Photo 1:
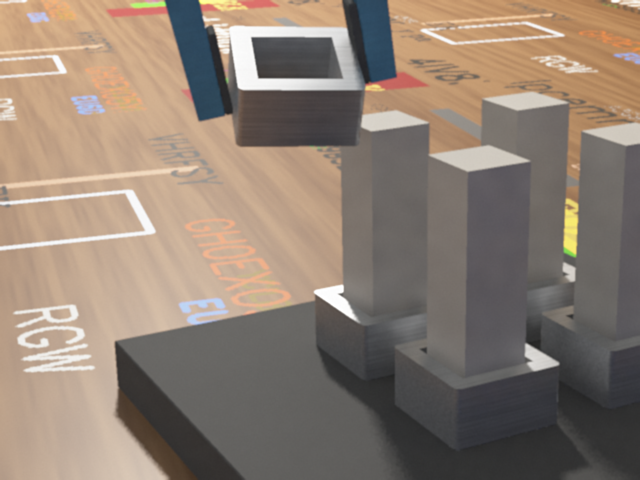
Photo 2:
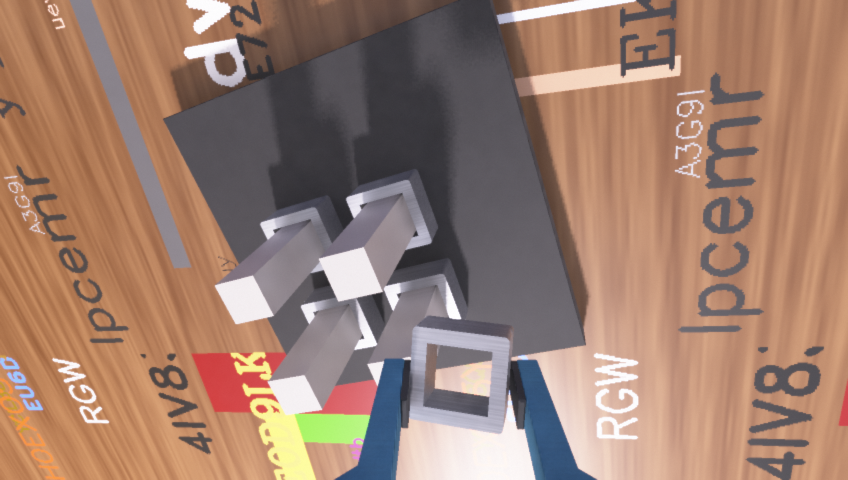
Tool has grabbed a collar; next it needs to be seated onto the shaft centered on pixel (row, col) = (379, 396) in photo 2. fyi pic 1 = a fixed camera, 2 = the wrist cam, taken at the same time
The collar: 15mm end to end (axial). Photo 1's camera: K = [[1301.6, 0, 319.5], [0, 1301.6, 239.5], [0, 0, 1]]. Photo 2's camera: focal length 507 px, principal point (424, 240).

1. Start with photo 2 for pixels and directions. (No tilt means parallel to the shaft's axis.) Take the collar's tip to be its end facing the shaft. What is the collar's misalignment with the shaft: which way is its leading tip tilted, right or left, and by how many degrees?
Right, 8 degrees

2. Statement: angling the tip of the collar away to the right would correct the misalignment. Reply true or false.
false

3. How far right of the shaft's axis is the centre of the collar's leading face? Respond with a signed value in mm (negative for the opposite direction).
+21

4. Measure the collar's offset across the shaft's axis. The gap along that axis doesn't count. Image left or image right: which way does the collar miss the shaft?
Image right

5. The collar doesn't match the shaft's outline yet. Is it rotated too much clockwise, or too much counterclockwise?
It's rotated too much clockwise.

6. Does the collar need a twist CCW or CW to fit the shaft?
It needs a 19° twist CCW.

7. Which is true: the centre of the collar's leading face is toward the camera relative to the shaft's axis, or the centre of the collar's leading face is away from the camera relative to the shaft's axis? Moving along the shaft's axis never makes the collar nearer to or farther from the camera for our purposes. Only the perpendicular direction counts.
toward

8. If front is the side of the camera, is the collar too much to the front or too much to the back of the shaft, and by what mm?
Too much to the front, 21 mm.

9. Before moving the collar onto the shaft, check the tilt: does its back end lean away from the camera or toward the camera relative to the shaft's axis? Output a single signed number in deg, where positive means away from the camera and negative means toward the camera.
-18

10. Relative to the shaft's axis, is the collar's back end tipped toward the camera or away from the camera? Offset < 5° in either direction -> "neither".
toward

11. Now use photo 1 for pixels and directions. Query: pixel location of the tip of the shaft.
(384, 120)

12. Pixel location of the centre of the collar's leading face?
(291, 113)

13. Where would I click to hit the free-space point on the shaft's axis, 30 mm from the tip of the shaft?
(383, 1)

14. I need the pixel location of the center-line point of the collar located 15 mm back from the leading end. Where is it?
(295, 58)

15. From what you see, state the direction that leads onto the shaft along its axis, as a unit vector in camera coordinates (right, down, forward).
[0.02, 0.95, 0.32]

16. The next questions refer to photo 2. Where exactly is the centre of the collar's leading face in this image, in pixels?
(465, 363)

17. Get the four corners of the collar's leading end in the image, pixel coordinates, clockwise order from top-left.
(425, 314), (514, 325), (507, 413), (420, 399)

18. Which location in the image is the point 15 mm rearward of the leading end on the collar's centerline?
(457, 379)

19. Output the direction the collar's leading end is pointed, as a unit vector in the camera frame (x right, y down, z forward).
[0.25, -0.07, 0.97]

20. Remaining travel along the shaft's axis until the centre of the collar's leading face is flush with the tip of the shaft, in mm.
7 mm

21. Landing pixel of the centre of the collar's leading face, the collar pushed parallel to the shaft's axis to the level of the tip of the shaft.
(468, 351)

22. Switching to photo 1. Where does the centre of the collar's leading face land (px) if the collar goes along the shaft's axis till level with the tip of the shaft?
(292, 140)

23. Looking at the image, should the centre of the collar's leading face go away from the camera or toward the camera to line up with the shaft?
away

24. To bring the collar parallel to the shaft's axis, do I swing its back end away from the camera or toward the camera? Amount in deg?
away, 19°

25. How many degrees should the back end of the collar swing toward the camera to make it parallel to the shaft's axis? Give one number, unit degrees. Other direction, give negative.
-19
